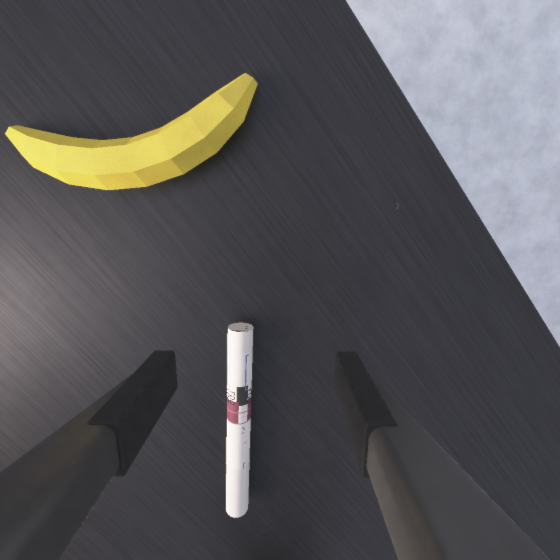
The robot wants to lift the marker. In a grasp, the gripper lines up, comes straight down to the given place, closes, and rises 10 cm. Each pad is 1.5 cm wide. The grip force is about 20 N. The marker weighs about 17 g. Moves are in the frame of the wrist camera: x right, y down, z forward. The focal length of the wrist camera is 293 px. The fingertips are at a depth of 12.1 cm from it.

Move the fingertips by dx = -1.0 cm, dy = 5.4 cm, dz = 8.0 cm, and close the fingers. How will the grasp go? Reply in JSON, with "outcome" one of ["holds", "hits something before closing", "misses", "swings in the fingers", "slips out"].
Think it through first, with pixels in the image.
Open fingertips: (203, 412) and (298, 413)
Their height above the table: 0.6 cm
Way in: clear.
The fingers overlap it by 1.0 cm from their tips.
Width at the pads: 1.6 cm
Once gripped, the pads press on it head-on.
Weight: about 17 g
Center of mass: (238, 423), 0.7 cm horizontally from the middle of where it's gripped
The pads can hold that.
Answer: {"outcome": "holds"}

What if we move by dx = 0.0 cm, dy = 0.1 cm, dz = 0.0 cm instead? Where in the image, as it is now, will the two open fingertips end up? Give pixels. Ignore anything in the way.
(176, 372) and (334, 373)

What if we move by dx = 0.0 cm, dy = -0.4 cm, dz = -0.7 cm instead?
(170, 364) and (338, 365)

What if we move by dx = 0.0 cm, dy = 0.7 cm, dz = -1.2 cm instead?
(165, 397) and (340, 398)

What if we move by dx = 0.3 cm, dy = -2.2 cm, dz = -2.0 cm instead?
(165, 322) and (355, 323)
